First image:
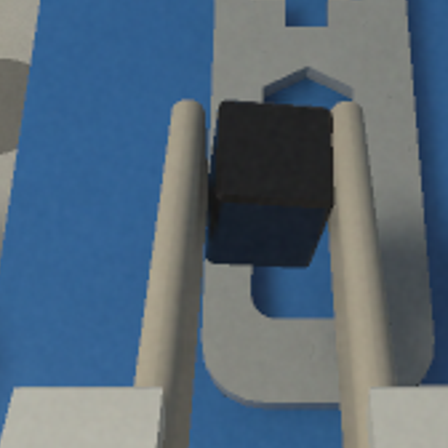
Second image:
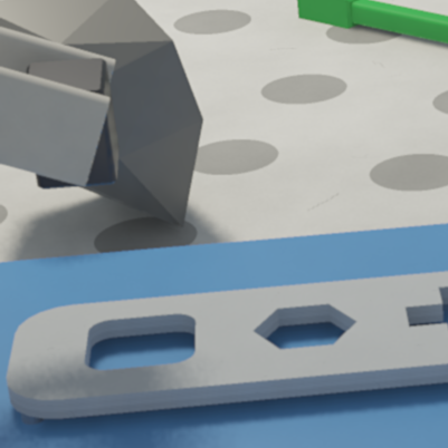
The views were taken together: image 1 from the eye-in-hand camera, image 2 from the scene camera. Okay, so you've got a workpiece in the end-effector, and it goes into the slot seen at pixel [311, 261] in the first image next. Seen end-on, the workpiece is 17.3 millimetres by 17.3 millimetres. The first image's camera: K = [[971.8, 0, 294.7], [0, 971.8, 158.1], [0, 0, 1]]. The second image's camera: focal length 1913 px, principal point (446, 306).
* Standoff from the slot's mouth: 38.7 mm

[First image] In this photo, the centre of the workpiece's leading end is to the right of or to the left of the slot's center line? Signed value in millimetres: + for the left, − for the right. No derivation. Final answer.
10.1
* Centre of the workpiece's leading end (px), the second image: (79, 169)
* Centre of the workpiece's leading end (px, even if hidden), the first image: (258, 220)
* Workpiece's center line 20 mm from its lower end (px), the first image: (273, 160)
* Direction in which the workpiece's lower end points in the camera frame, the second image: [0.03, 0.83, 0.55]
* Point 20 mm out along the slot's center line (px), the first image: (315, 218)
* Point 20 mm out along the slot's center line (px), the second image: (130, 261)

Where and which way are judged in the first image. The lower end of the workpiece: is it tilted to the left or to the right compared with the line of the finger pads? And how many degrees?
Left, 6.9 degrees
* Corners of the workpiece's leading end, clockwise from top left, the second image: (45, 155), (115, 149), (113, 184), (41, 189)

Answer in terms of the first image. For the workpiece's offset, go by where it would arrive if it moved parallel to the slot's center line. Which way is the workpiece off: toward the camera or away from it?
Toward the camera, 10.0 mm.
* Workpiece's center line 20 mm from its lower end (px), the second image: (66, 88)

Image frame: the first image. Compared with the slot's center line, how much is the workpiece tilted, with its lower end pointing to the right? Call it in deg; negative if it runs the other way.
-6.9

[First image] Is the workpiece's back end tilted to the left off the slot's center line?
No
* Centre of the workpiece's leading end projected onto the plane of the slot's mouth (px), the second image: (101, 323)
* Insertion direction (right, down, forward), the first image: [-0.03, 0.50, 0.87]
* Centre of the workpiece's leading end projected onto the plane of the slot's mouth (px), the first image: (259, 305)
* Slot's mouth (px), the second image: (141, 341)

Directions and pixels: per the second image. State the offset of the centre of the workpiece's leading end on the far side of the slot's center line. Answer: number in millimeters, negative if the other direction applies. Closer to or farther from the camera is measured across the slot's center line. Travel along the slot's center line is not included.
11.5

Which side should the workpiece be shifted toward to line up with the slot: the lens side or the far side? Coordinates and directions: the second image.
the lens side

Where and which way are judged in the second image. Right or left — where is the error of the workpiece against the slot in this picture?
Left
